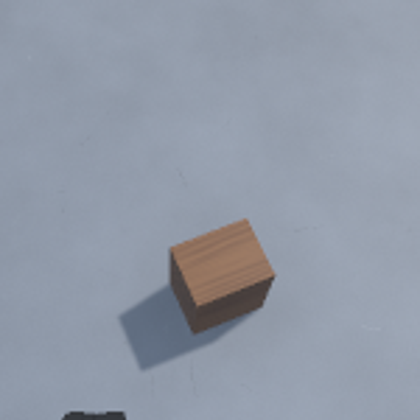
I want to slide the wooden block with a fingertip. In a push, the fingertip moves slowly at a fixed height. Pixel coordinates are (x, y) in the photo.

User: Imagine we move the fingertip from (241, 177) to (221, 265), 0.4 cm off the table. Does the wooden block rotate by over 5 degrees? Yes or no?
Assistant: Yes
